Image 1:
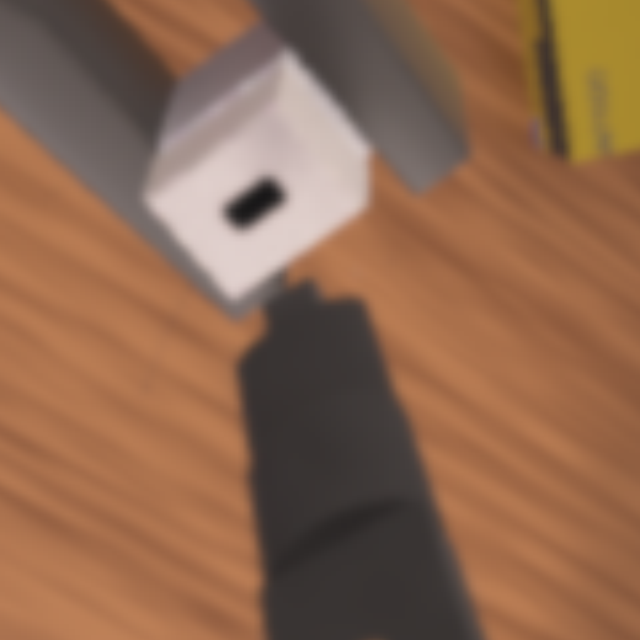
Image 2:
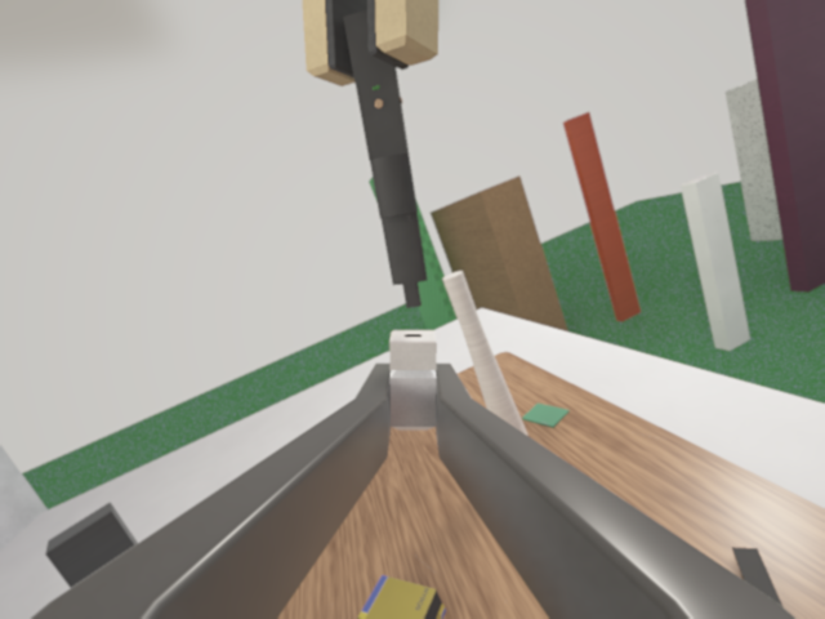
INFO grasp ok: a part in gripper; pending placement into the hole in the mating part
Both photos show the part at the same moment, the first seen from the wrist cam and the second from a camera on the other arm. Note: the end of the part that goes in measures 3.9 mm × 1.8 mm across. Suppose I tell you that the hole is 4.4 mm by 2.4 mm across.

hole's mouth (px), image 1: (254,204)
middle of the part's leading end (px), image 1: (291,300)
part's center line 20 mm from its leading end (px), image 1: (323,432)
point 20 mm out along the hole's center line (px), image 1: (229,346)
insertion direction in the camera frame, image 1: [0.00, -0.46, 0.89]
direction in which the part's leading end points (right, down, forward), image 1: [-0.14, -0.38, 0.91]
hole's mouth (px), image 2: (413,335)
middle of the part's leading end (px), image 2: (414,306)
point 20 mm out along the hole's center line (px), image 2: (413,252)
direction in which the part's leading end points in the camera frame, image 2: [0.16, 0.96, 0.21]
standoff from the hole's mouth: 6.2 mm
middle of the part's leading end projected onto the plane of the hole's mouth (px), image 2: (413,330)
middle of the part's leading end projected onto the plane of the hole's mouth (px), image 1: (297,258)
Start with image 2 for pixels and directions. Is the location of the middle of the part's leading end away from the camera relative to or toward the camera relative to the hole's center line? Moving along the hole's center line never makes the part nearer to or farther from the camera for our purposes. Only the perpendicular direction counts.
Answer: away
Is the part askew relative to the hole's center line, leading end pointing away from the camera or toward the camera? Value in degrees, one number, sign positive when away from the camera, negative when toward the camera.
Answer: -1
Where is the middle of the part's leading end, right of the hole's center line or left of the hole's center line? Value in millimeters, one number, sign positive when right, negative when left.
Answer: +0.2
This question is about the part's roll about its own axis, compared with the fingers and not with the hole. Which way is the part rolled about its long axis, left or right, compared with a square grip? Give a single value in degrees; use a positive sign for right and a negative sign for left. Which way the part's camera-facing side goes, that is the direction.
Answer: +29
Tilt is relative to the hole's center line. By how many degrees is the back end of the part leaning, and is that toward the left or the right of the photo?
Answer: 9°, toward the left.
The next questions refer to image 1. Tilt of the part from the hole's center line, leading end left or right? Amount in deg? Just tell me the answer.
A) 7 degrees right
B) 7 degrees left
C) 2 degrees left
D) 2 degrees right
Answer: B
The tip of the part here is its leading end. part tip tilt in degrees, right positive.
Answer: -7
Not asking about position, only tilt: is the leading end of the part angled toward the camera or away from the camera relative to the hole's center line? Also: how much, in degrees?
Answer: 6 degrees away
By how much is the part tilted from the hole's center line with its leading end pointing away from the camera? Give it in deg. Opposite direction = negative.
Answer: +6
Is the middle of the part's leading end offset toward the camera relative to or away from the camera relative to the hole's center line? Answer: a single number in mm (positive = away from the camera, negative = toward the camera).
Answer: +3.3
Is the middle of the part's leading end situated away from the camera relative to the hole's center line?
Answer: yes
